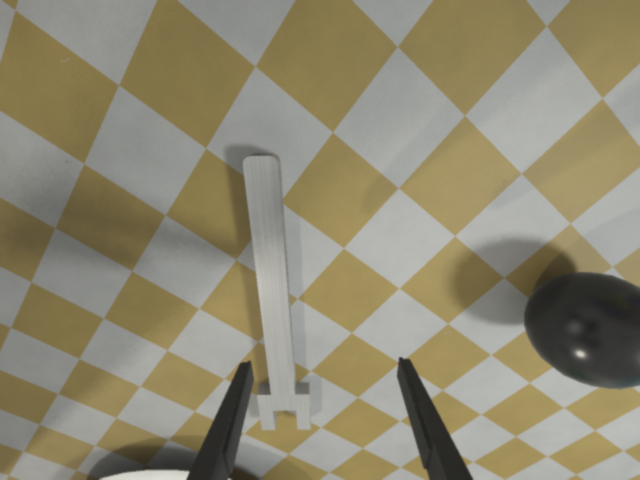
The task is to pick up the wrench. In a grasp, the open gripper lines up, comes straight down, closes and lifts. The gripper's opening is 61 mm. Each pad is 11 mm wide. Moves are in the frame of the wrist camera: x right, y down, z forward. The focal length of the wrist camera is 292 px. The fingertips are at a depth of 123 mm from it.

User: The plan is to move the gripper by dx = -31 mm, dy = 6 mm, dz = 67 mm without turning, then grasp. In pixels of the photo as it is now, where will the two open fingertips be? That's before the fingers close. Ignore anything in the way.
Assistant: (229, 332) and (323, 330)

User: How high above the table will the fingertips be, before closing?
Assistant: 4 mm

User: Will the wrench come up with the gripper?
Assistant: Yes.
